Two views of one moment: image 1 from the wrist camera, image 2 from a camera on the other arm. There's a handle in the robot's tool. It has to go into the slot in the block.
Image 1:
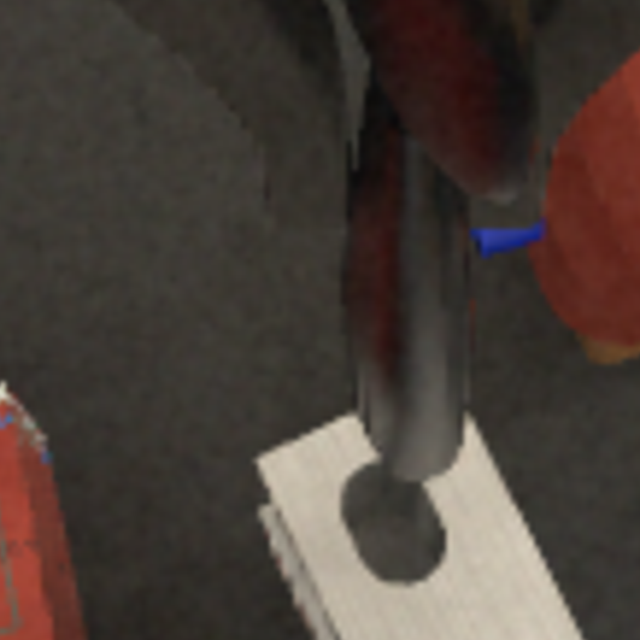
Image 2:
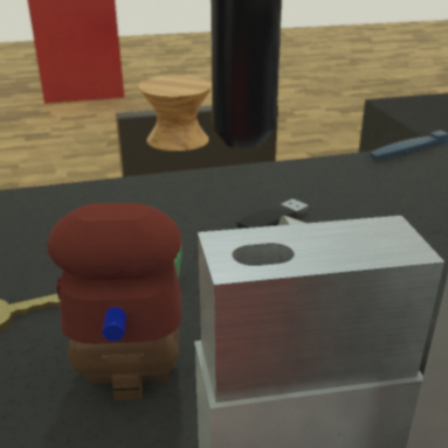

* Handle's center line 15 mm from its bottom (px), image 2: (245, 73)
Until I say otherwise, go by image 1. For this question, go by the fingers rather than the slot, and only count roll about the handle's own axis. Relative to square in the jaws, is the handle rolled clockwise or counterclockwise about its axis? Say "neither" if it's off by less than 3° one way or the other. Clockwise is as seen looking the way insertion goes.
Counterclockwise
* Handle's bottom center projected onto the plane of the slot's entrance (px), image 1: (407, 475)
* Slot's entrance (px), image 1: (393, 522)
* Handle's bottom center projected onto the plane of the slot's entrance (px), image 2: (242, 247)
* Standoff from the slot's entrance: 26.8 mm
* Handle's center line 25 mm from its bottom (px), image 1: (407, 367)
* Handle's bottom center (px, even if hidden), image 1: (407, 425)
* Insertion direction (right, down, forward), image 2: [-0.01, 0.82, 0.58]
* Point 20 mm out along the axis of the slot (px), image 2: (266, 177)
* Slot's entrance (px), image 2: (263, 254)
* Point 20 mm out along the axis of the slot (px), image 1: (392, 489)
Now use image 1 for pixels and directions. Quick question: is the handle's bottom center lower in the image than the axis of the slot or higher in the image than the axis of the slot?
Higher
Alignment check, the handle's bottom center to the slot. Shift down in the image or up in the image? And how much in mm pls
5.7 mm down
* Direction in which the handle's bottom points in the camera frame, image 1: [0.00, 0.30, 0.95]
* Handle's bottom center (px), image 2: (244, 143)
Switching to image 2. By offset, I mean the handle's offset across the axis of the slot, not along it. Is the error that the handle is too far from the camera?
Yes
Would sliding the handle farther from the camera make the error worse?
Yes
